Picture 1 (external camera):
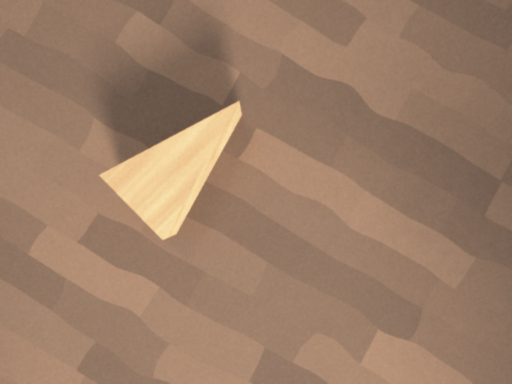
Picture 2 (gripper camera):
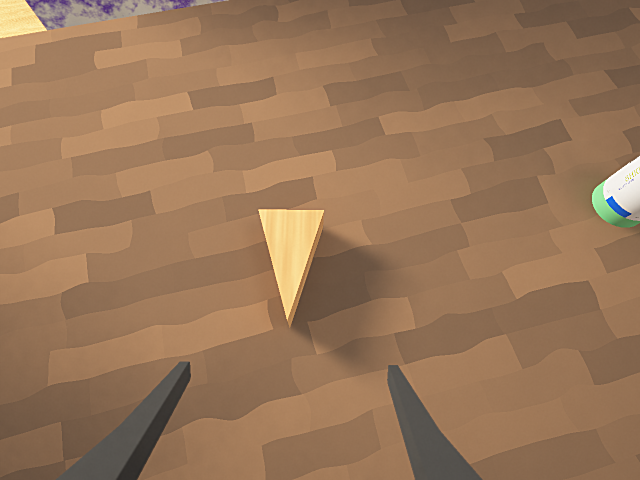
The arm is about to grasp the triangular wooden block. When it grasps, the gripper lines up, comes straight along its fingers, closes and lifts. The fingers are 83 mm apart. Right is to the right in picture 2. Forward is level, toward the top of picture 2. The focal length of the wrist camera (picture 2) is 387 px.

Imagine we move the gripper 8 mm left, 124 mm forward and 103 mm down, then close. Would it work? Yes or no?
No

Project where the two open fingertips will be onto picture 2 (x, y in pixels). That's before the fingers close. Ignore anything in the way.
(238, 209) and (344, 212)

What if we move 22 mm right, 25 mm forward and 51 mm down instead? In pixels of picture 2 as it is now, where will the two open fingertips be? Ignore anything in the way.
(260, 327) and (406, 330)

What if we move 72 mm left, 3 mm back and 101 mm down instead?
(123, 383) and (250, 385)

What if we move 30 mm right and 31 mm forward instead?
(266, 297) and (449, 300)

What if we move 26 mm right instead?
(252, 369) and (448, 372)
